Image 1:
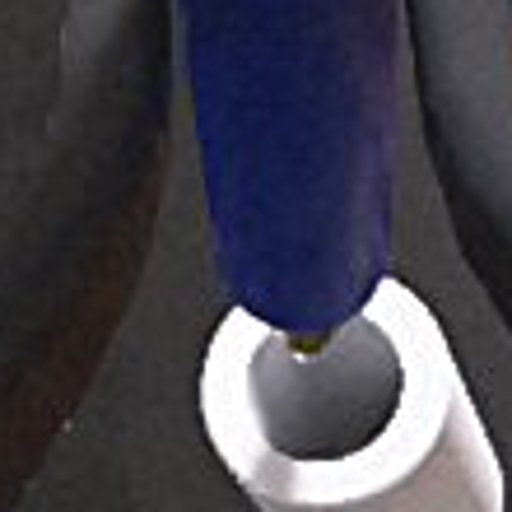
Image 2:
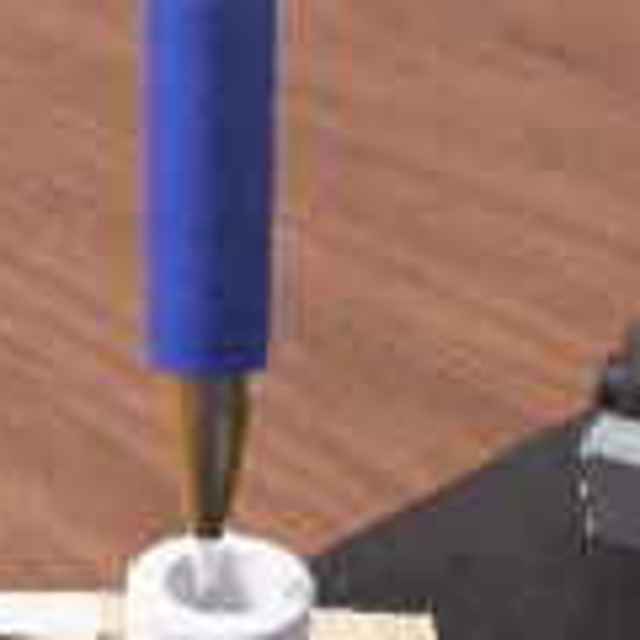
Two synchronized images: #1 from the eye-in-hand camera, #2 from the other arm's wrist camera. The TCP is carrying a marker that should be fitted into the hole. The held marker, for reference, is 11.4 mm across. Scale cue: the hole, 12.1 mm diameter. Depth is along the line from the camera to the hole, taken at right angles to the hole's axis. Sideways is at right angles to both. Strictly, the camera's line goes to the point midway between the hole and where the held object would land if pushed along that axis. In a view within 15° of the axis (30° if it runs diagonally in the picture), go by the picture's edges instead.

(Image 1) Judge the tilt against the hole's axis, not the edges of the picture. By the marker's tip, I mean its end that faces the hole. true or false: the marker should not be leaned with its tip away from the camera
true
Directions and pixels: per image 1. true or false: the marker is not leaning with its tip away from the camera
false
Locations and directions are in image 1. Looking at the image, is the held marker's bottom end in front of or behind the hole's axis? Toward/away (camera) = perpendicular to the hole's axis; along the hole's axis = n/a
behind
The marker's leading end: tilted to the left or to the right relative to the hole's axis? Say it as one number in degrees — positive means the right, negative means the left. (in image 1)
-8
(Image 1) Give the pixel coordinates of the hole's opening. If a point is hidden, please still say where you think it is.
(323,383)
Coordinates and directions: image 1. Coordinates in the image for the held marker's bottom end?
(308,356)
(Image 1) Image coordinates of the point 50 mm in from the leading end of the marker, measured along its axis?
(293,85)
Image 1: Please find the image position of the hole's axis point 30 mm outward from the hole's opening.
(234,233)
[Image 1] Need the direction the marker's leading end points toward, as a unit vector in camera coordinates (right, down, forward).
[0.04, 0.43, 0.90]
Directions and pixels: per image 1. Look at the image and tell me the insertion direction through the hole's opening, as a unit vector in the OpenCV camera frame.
[0.22, 0.44, 0.87]
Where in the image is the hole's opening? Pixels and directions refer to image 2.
(221,581)
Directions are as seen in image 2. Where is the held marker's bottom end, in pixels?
(206,589)
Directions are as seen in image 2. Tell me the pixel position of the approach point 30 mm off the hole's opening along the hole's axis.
(239,298)
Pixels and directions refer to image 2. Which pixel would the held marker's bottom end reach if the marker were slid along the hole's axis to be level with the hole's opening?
(206,591)
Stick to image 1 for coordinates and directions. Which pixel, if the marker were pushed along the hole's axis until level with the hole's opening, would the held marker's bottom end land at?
(308,357)
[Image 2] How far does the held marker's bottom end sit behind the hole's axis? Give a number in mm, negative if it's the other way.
-1.8
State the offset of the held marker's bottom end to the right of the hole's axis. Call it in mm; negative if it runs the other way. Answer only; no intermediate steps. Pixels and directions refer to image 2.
-1.4
